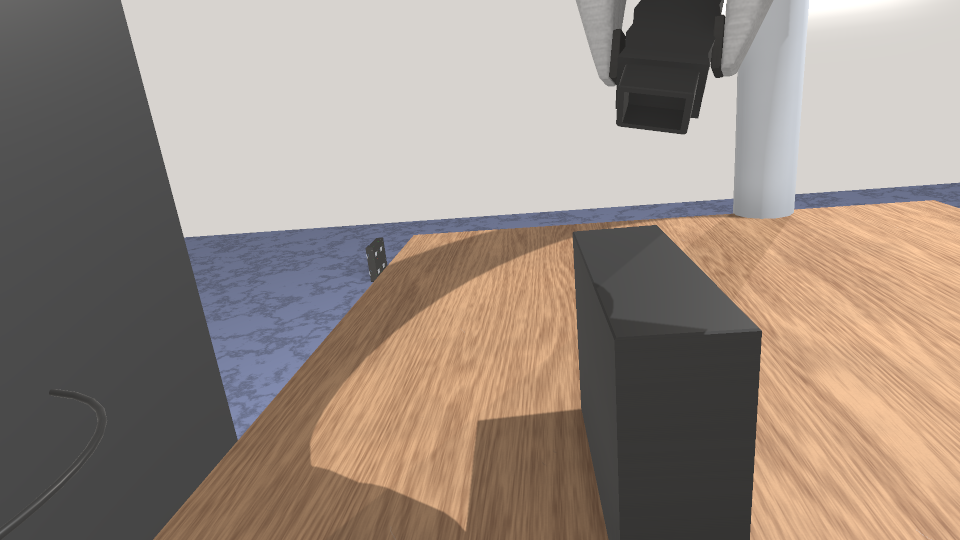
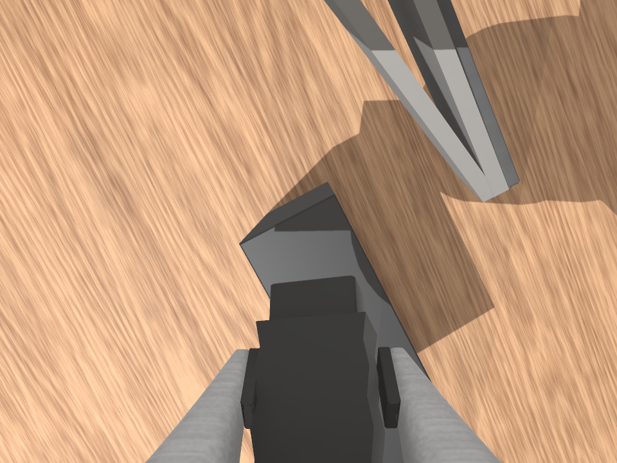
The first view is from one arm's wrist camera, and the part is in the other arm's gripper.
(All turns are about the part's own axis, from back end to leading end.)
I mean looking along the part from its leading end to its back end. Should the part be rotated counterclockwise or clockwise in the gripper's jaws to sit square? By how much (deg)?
14° counterclockwise

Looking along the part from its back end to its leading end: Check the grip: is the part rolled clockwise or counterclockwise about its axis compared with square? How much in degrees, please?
14° counterclockwise

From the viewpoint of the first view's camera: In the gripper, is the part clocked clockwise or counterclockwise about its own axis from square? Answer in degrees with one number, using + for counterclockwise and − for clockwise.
-14
